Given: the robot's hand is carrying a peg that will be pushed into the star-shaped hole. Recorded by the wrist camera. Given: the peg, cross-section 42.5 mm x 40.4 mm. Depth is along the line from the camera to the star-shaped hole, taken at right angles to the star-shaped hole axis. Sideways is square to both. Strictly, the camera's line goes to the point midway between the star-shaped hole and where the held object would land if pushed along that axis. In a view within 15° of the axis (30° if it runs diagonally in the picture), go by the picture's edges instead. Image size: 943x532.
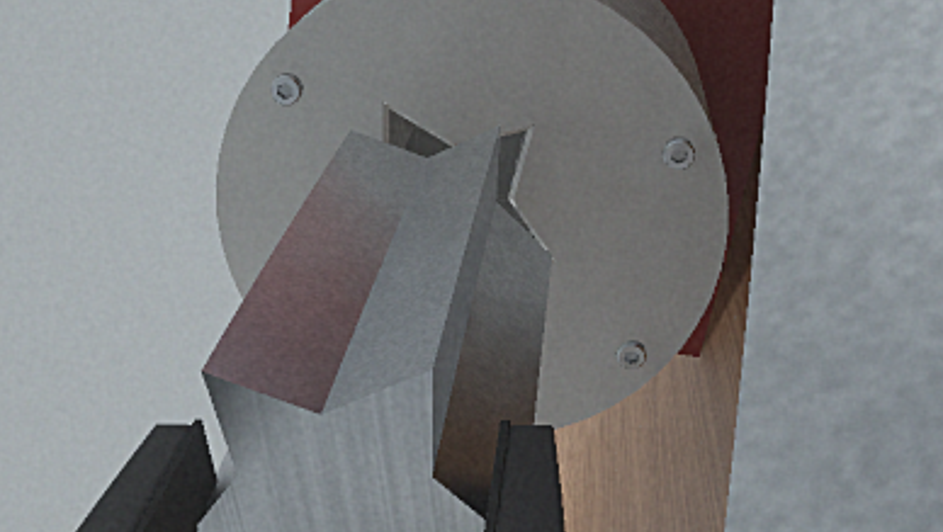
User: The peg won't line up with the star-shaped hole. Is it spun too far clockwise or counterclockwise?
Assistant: It's spun 11.3° too far counterclockwise.

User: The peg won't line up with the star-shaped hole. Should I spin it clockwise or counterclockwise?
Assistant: Spin it 11.3° clockwise.

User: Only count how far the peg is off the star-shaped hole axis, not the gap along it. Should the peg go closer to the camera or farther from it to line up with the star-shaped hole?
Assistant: Farther
